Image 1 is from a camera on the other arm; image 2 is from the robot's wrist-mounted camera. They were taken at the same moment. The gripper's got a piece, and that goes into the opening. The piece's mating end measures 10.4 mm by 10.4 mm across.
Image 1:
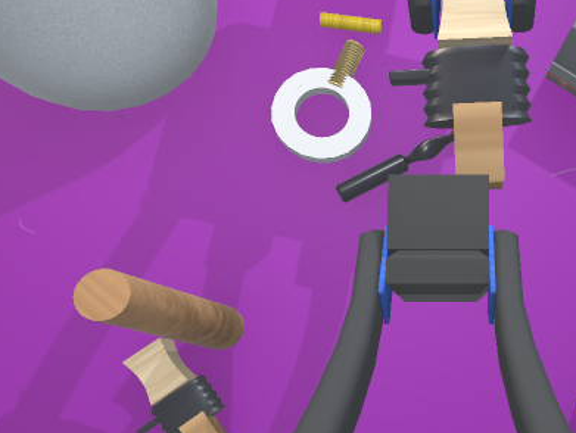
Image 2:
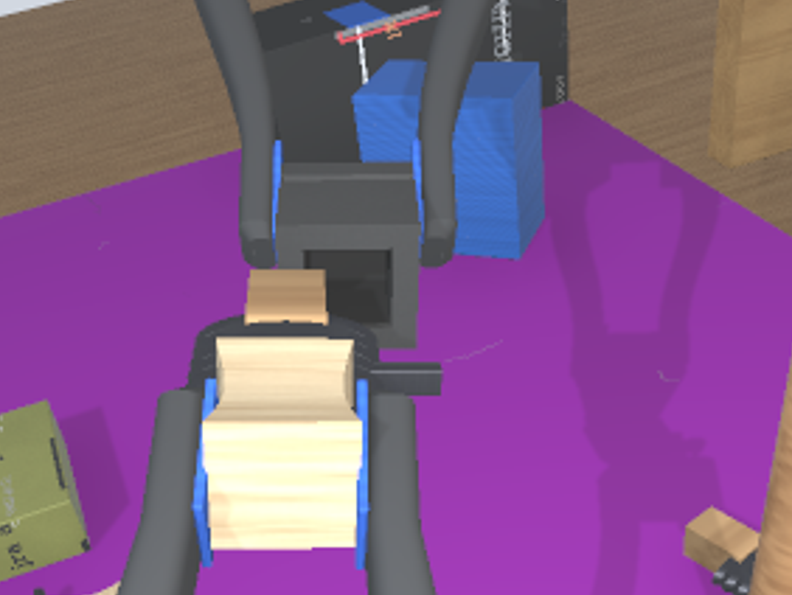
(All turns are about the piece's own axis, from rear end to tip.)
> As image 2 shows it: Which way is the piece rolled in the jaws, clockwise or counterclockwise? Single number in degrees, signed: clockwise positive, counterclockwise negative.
0
